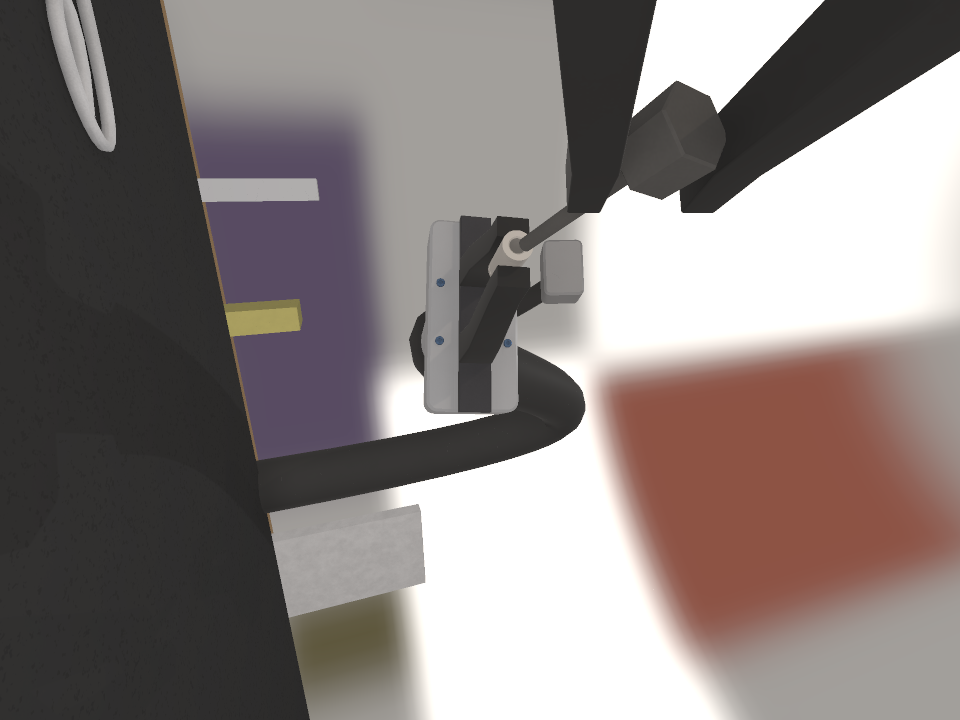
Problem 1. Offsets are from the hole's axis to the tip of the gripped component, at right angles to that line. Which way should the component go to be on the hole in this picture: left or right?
right
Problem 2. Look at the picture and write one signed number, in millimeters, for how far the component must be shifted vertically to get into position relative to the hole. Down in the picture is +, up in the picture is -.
-8 mm
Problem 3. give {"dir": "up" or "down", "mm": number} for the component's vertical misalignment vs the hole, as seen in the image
{"dir": "down", "mm": 8}
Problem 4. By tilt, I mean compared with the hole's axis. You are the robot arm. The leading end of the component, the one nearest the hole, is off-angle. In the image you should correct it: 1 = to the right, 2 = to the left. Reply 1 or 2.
1
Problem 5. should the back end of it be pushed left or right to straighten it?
left
